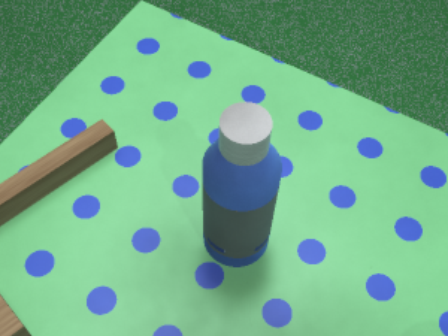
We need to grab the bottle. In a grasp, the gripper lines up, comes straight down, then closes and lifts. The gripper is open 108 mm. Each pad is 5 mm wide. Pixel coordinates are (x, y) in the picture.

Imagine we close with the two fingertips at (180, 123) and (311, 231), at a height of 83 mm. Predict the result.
It's held firmly, and lifts cleanly.
